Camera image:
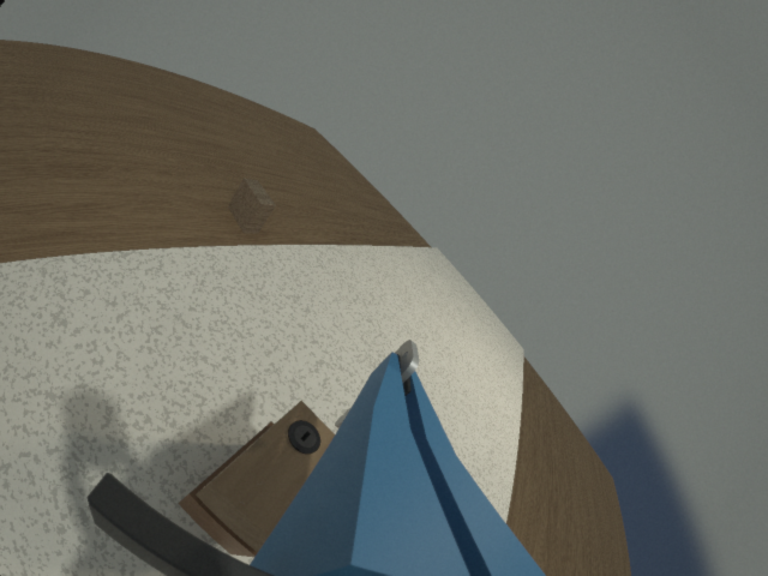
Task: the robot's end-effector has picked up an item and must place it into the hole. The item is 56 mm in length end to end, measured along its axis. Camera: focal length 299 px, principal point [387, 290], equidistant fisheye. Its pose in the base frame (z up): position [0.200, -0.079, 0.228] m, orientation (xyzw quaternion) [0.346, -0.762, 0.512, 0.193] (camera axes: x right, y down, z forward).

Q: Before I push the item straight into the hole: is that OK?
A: Not yet. Tilt the item's back end 6 degrees down in the image and 9 degrees towards the camera, pivoting on its tip. Roll it 15 degrees clockwise, as seen from its back end. Move the item 4.2 mm up in the image and 6.1 mm towards the camera. Then guide it straight in.
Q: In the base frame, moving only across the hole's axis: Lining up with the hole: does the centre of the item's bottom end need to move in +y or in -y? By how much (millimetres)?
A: 5.1 mm +y
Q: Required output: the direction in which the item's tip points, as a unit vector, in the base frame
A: [-0.08, 0.17, -0.98]
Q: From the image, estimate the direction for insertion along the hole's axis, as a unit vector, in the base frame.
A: [0.00, 0.00, -1.00]
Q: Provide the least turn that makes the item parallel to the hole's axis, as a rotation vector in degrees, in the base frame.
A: [-10, -4, 0]
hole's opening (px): [305, 436]
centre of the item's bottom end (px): [336, 425]
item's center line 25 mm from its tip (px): [368, 395]
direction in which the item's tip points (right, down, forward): [-0.64, 0.73, 0.23]
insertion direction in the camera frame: [-0.65, 0.65, 0.40]
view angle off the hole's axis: 36 degrees
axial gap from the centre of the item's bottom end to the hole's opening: 18.3 mm
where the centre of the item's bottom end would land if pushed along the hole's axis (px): [317, 437]
